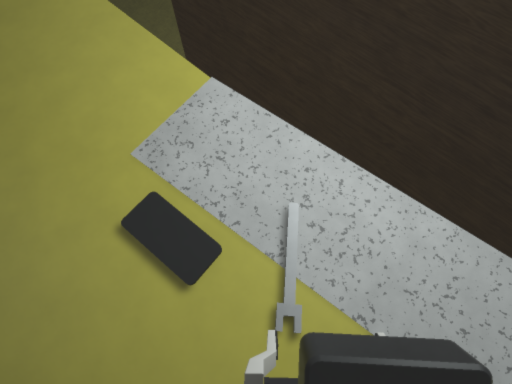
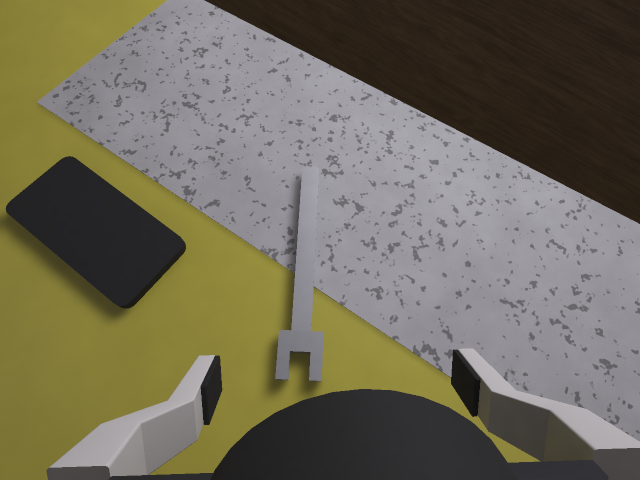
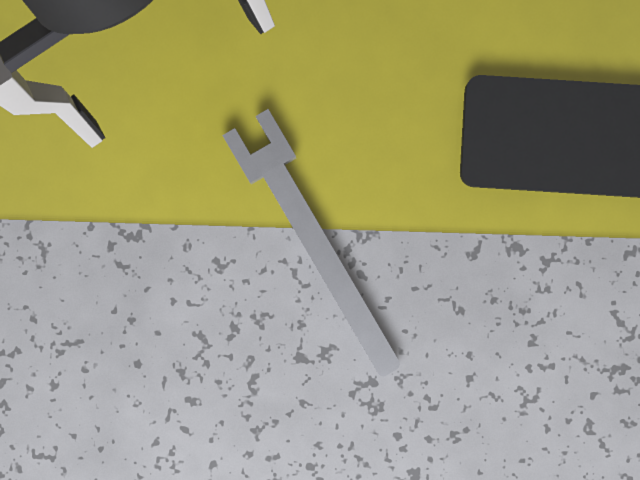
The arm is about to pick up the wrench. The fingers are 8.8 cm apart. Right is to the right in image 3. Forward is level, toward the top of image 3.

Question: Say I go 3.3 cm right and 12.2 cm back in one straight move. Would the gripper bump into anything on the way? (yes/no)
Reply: no
